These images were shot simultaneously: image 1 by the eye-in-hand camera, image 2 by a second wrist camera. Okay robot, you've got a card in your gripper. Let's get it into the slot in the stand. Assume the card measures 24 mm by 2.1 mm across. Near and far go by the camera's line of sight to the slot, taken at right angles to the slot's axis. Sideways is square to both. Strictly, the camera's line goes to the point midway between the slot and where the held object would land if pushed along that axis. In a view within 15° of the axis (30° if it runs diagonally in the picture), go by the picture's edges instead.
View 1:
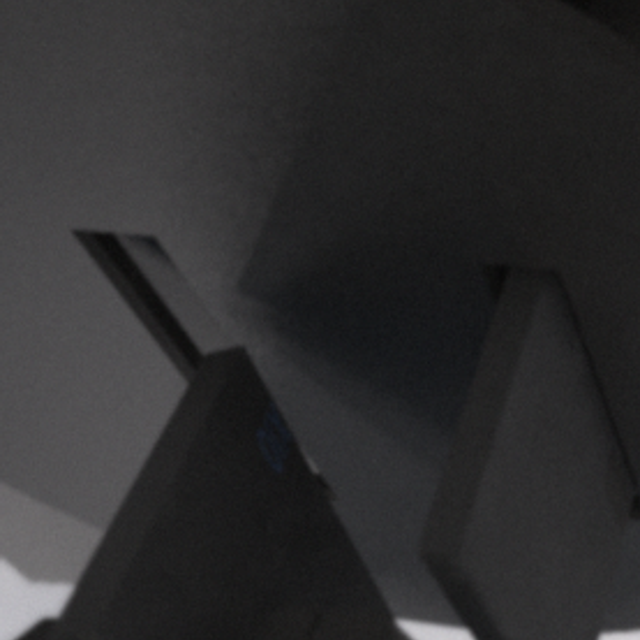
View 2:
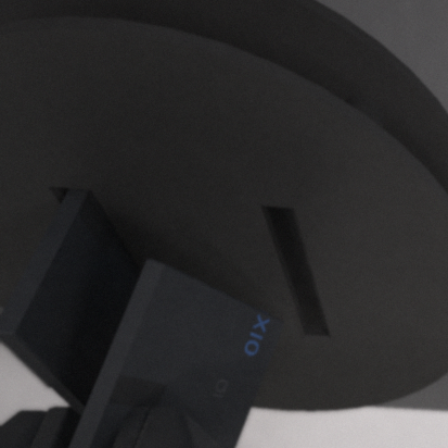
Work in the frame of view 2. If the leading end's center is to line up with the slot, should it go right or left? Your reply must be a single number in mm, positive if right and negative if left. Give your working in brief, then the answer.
Leading end at [226, 294], slot at [298, 282]
Gap along the axis ≈ 6.6 mm
Pushed straight in, it lands at [240, 253]
Its miss has a component of 63.6 px left
Scale that way ≈ 8.52 px/mm
Offset = 63.6 / 8.52 = 7.5 mm
So: 7.5

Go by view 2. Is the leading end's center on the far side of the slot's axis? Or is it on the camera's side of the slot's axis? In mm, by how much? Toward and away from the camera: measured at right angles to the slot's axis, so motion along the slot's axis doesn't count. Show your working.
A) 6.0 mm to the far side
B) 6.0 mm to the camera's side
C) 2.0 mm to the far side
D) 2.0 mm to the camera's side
View 2: leading end at [226, 294], slot at [298, 282]
View 1: leading end at [319, 514], slot at [222, 382]
Let g be the gap along the axis, d the offset away from view 2's camera, and s the offset to the right in view 2
s ≈ -7.5 mm
In view 2 it looks 3.8 mm out along the axis: 0.79 g + 0.61 d + 0.03 s = 3.8
In view 1 it looks 5.8 mm out along the axis: 0.85 g - 0.52 d + 0.11 s = 5.8
Solving: g = 6.6 mm, d = -2.0 mm
So: D

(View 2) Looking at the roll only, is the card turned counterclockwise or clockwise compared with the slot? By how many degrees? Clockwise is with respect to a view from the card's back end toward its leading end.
9° counterclockwise

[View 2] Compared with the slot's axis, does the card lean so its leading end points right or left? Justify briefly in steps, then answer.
Leading end at [226, 294]
10 mm back along its center line: [195, 371]
If it were straight, that would be at [204, 363]
The difference has a component of 8.3 px left
At about 9.72 px/mm, that's 8.3 / 9.72 = 0.9 mm
Its back end leans asin(0.9 / 10) = 5° that way, so its leading end points right
So: Right

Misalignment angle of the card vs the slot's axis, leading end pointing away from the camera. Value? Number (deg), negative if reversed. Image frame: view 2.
-31

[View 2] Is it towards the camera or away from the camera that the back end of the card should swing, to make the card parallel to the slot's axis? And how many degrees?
31° towards
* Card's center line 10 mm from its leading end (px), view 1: [293, 593]
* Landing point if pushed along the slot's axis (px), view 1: [349, 433]

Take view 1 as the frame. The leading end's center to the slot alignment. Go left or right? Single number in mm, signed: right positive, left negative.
-7.7

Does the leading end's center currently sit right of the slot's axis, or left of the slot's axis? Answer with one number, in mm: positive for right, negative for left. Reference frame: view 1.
7.7
